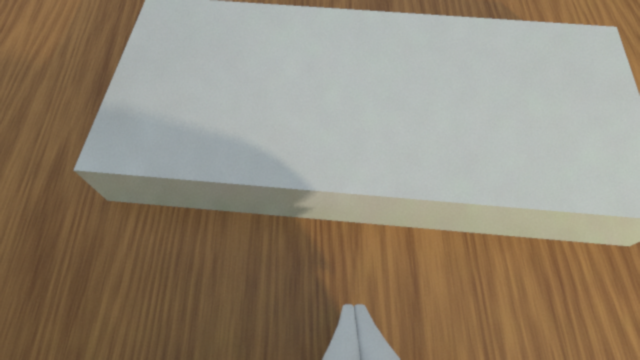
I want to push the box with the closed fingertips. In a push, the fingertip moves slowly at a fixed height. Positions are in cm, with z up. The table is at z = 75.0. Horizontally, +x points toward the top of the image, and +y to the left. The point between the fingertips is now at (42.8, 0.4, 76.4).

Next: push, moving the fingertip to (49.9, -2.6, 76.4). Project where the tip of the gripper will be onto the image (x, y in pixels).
(426, 116)

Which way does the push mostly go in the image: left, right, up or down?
up

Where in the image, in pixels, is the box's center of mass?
(369, 111)

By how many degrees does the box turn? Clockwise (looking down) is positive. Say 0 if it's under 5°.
-21
